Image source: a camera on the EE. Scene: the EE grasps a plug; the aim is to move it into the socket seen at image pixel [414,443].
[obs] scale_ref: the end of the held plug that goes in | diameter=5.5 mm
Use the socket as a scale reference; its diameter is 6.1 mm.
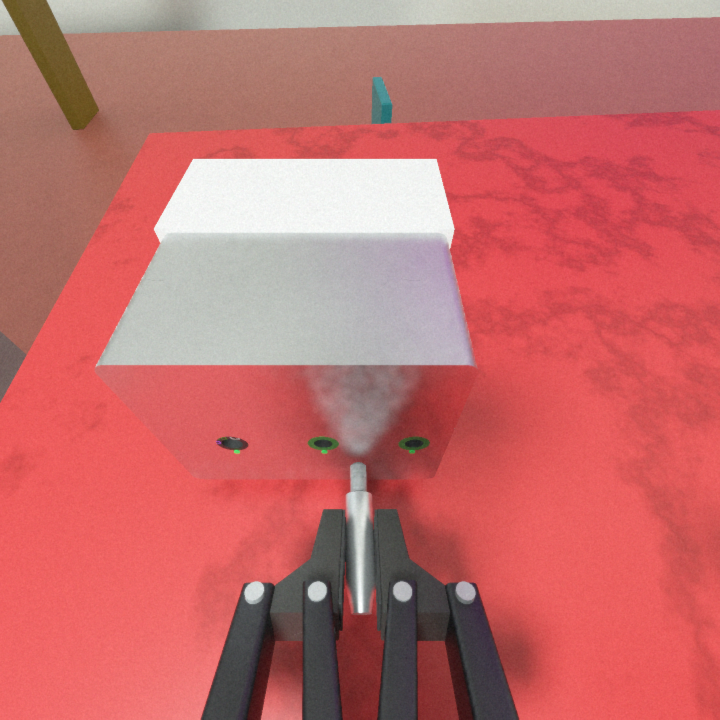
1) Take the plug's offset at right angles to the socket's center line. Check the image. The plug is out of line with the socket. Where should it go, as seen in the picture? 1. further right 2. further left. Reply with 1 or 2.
1
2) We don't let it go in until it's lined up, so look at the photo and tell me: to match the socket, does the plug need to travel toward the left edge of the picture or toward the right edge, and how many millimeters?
Toward the right edge, 19 mm
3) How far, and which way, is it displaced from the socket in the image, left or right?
19 mm left
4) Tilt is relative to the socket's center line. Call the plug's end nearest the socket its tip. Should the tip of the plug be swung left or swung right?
It should be swung right.
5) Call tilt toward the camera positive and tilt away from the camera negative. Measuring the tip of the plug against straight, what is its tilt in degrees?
-2°
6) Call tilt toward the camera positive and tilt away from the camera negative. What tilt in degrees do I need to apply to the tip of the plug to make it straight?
+2°
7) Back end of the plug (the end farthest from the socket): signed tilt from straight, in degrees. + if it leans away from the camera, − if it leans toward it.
-2°
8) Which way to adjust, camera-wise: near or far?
Near.
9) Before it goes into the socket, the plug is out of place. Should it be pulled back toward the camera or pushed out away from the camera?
Pulled back
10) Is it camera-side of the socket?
No.
